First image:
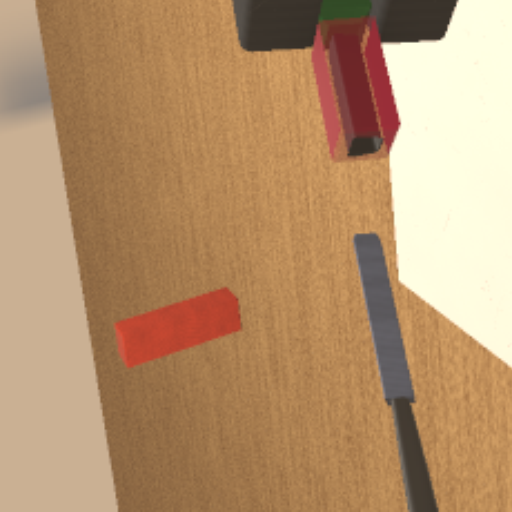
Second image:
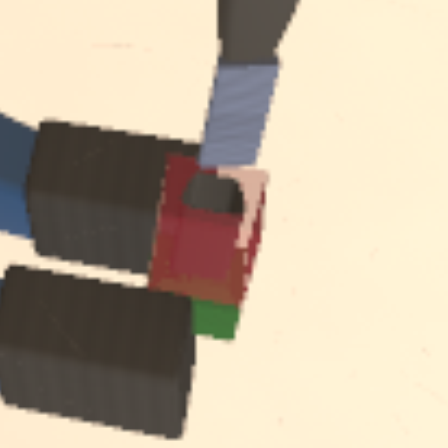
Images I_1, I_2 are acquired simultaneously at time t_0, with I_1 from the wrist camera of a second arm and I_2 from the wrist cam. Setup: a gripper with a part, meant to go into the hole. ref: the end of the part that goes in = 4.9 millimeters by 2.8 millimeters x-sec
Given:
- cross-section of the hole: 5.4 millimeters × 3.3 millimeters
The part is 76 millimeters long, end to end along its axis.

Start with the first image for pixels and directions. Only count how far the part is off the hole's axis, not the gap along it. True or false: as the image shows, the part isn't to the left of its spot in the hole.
False
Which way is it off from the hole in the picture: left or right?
Left
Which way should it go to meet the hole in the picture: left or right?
Right
